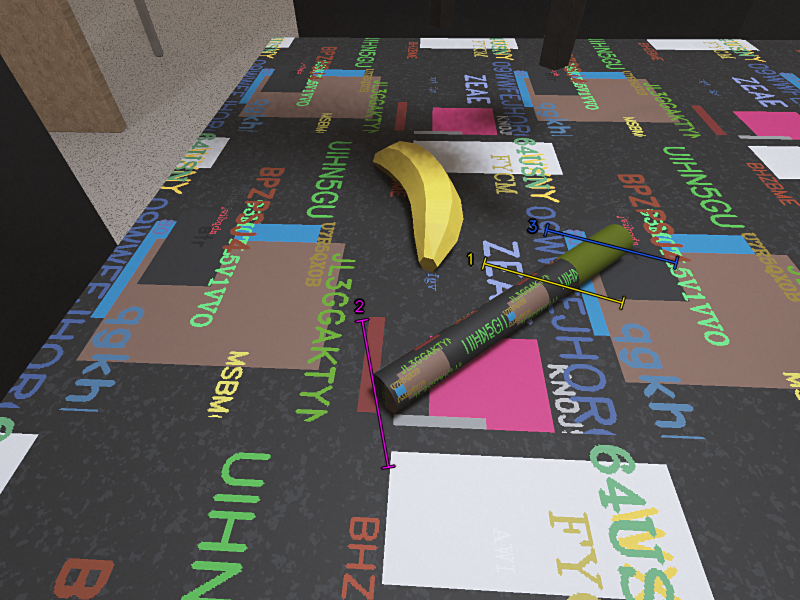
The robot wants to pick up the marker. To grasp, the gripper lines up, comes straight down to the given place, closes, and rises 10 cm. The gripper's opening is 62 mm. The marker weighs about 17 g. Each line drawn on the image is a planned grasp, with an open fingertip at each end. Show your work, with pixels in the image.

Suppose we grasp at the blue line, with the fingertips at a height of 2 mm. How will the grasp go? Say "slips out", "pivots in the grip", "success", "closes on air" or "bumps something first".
Open fingertips: (546, 229) and (676, 262)
Way in: clear.
The fingers overlap it by 14 mm from their tips.
They meet a corner or a slope.
That's too steep for friction to hold.
Answer: slips out
